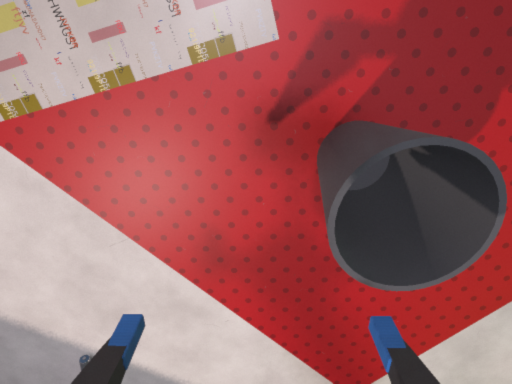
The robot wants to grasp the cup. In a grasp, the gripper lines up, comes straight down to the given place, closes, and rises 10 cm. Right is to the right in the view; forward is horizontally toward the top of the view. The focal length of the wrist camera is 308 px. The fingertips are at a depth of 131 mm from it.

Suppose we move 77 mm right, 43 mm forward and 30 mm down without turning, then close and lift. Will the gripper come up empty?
Yes.

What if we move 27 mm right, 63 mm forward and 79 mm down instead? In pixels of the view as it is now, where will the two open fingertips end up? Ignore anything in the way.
[220, 130] and [386, 131]

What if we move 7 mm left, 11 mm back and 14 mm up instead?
[118, 368] and [357, 370]

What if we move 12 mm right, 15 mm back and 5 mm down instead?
[180, 334] and [387, 336]

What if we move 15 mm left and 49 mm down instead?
[147, 252] and [314, 253]
